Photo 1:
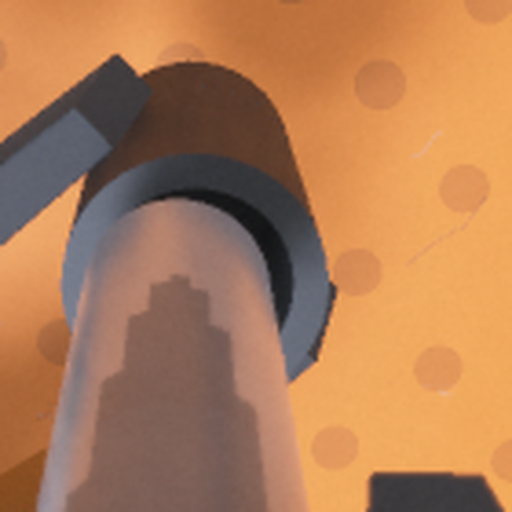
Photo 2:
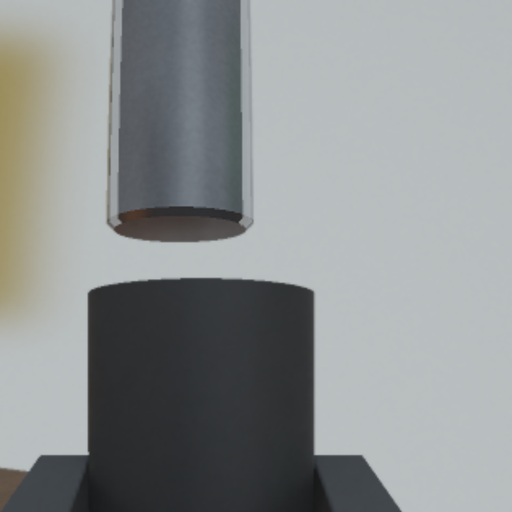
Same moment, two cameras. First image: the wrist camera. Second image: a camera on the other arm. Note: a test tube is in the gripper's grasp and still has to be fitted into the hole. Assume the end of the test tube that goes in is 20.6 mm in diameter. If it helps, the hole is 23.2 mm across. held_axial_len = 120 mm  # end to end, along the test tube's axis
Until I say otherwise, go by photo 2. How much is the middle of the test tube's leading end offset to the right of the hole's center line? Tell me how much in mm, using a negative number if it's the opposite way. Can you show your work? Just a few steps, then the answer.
Leading end at (180, 230), hole at (201, 293)
Gap along the axis ≈ 9.1 mm
Pushed straight in, it lands at (179, 293)
Its miss has a component of 21.3 px left
Scale that way ≈ 7.19 px/mm
Offset = 21.3 / 7.19 = 3.0 mm
=> -3.0
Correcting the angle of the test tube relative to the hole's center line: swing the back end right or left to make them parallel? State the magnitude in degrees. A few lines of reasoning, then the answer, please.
Leading end at (180, 230)
30 mm back along its center line: (181, 37)
If it were straight, that would be at (181, 37)
The difference has a component of 0.0 px right
At about 6.81 px/mm, that's 0.0 / 6.81 = 0.0 mm
Its back end leans asin(0.0 / 30) = 0° that way
=> 0°
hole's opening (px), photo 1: (195, 285)
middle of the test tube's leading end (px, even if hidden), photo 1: (176, 287)
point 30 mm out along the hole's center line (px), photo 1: (196, 361)
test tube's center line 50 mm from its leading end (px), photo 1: (174, 438)
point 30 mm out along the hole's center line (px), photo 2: (201, 92)
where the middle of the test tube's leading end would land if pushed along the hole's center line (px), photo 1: (176, 267)
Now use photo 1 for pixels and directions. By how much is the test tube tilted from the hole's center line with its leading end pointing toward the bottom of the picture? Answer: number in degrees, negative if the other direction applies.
0
